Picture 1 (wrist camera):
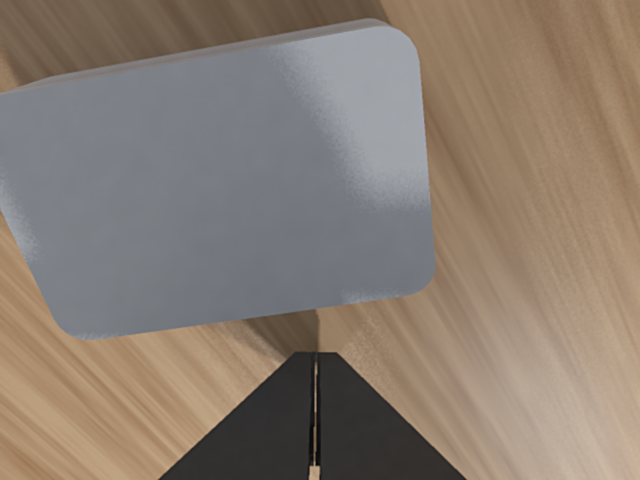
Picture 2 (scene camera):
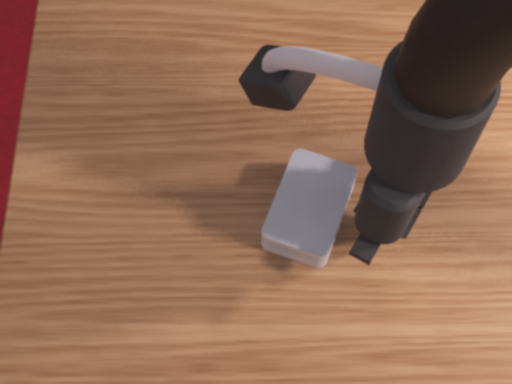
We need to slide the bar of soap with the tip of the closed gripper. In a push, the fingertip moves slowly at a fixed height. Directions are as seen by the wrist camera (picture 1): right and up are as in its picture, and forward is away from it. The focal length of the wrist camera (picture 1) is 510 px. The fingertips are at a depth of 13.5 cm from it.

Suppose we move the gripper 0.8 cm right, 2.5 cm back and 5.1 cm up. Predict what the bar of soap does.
It slides, and turns counterclockwise by about 35° (seen from above).

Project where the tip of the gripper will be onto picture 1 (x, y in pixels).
(352, 165)

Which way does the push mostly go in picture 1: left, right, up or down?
up

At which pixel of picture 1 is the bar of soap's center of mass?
(225, 184)

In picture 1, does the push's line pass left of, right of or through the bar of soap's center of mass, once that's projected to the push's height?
Right of it
